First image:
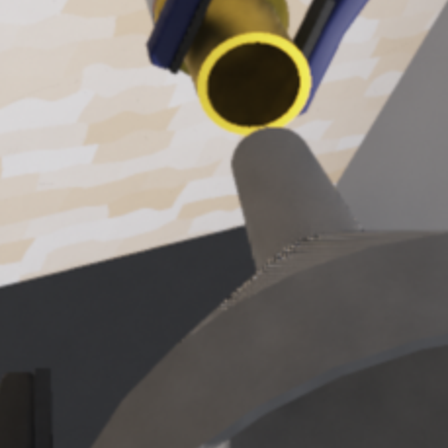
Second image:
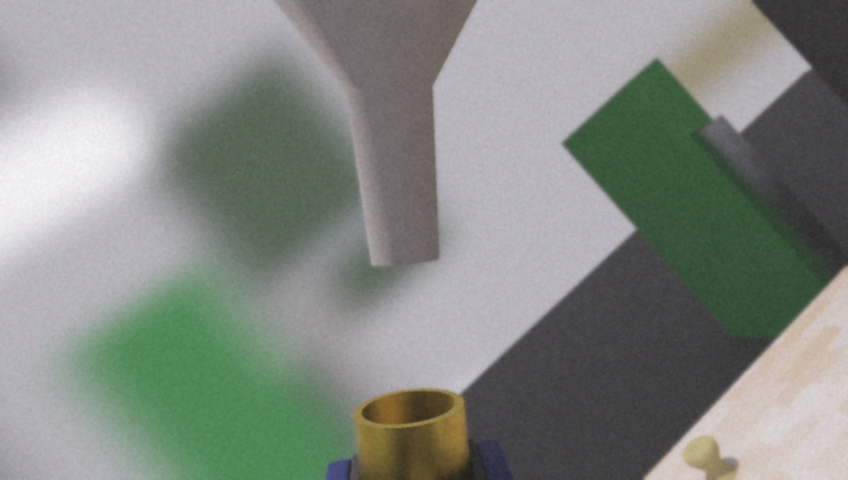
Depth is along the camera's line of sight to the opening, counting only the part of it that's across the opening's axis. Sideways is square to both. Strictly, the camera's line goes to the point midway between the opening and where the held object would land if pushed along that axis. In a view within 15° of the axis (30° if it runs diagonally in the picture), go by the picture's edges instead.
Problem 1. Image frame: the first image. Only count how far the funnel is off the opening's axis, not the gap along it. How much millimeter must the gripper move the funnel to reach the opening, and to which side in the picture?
2.6 mm to the right
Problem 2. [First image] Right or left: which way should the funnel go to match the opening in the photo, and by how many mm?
Right, 2.6 mm
